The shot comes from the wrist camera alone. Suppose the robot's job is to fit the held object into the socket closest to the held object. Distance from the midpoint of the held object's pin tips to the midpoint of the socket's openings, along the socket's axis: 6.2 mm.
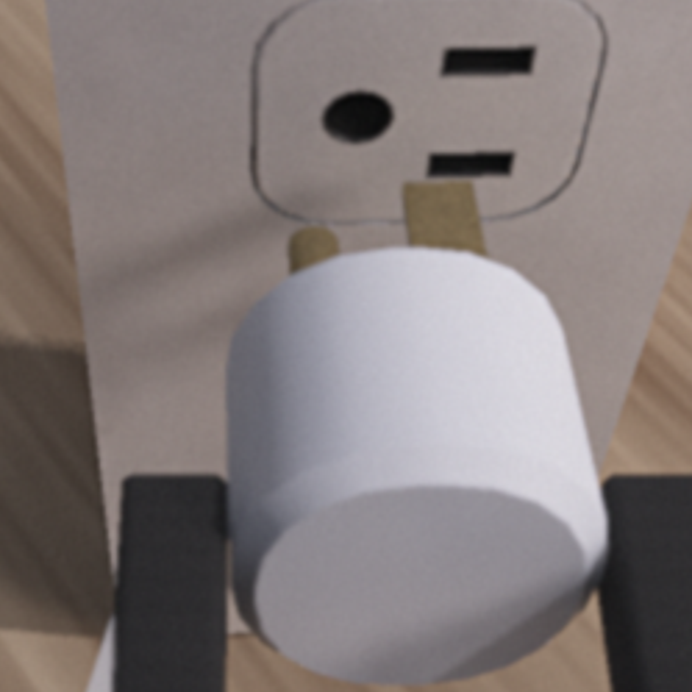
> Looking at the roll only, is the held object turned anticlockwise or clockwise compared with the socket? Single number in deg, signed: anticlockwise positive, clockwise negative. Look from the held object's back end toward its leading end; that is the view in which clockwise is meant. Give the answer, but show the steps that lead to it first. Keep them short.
Across its leading end, its midline runs from (288, 242) to (464, 238)
Matched to the socket, that would run from (288, 241) to (464, 239)
So it's rolled about 1° anticlockwise
Answer: 1

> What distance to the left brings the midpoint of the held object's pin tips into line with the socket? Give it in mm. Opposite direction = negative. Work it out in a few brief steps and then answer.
Leading end at (376, 240), socket at (422, 116)
Gap along the axis ≈ 6.2 mm
Pushed straight in, it lands at (370, 192)
Its miss has a component of 61.5 px to the left
Scale that way ≈ 10.84 px/mm
Offset = 61.5 / 10.84 = 5.7 mm
Answer: -5.7

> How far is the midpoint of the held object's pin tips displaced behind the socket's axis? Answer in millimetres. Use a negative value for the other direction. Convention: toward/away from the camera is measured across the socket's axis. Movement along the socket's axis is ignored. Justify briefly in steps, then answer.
Leading end at (376, 240), socket at (422, 116)
Gap along the axis ≈ 6.2 mm
Pushed straight in, it lands at (370, 192)
Its miss has a component of 67.1 px away from the viewer
Scale that way ≈ 7.59 px/mm
Offset = 67.1 / 7.59 = 8.8 mm
Answer: 8.8

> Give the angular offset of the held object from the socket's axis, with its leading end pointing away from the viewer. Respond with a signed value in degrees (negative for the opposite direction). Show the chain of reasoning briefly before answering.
If it were straight, the held object would be seen about 49° from end-on
It's seen about 41° from end-on
Its back end leans 49 - 41 = 8° toward the viewer, so its leading end points away from the viewer
Answer: 8

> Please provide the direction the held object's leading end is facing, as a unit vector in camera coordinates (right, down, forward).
[-0.03, -0.73, 0.69]

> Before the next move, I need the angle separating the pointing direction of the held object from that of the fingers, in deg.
8
